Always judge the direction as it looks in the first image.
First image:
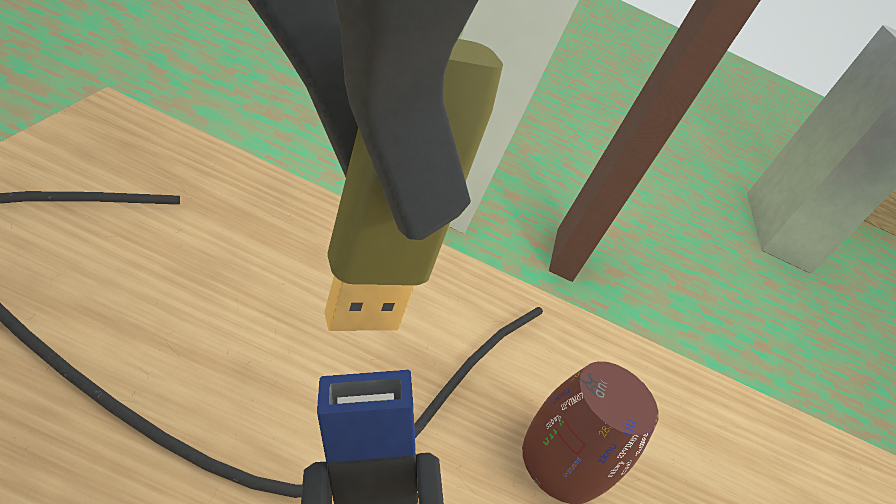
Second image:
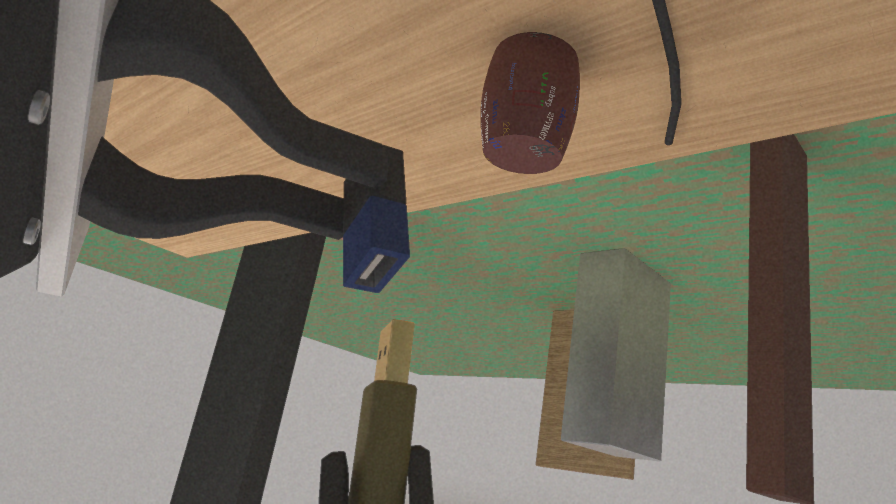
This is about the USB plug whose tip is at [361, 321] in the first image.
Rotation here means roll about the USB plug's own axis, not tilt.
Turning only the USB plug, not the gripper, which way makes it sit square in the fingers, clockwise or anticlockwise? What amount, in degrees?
14 deg anticlockwise
